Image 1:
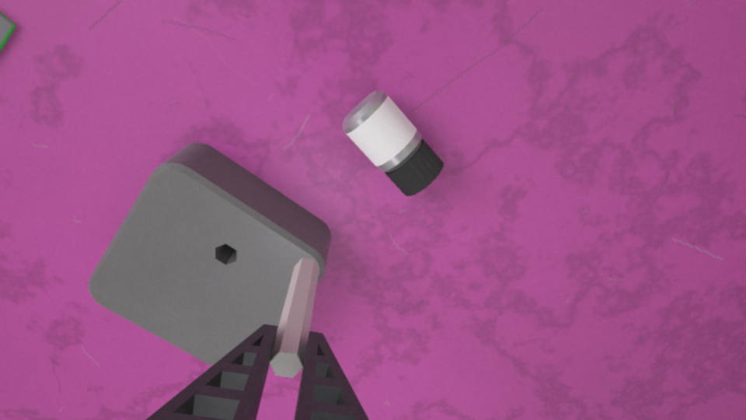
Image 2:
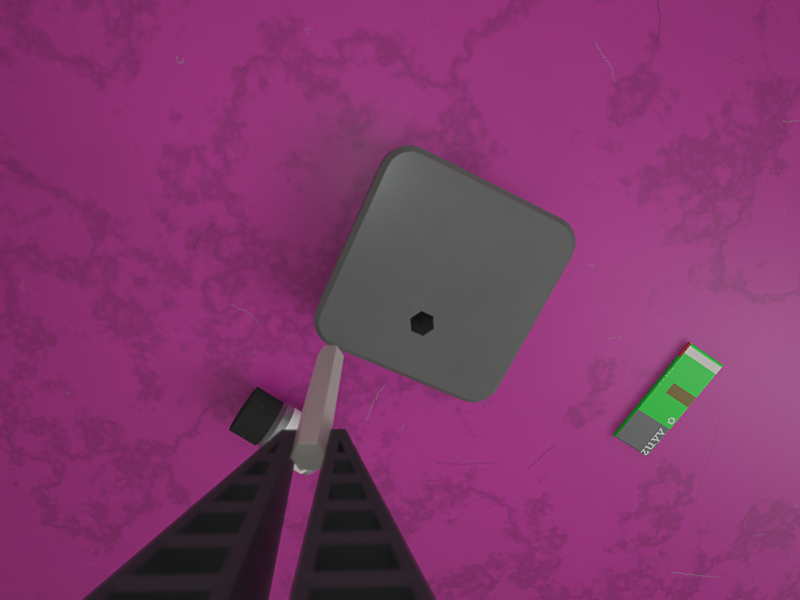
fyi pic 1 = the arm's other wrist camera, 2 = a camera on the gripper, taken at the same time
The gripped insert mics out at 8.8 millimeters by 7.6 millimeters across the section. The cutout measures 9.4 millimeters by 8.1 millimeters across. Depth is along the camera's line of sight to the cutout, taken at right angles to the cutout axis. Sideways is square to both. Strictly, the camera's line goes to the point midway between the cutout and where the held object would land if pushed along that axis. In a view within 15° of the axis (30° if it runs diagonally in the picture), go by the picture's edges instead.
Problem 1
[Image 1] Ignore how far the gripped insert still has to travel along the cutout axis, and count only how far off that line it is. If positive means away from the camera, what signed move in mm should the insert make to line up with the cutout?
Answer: +14.5 mm

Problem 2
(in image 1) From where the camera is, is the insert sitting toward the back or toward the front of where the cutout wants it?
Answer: front

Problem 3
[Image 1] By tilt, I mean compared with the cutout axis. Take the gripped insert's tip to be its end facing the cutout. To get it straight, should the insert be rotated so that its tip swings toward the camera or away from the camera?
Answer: Toward the camera

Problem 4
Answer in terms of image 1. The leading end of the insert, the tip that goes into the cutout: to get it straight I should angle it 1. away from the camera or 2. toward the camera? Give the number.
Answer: 2

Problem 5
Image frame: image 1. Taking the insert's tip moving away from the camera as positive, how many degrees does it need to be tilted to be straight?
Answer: -4.8°

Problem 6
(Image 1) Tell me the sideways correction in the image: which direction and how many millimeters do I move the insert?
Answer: Left, 28.9 mm

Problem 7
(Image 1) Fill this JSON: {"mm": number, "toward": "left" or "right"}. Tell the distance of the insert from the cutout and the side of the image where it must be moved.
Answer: {"mm": 28.9, "toward": "left"}

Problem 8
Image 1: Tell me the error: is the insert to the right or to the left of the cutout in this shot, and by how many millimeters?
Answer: To the right, 28.9 millimeters
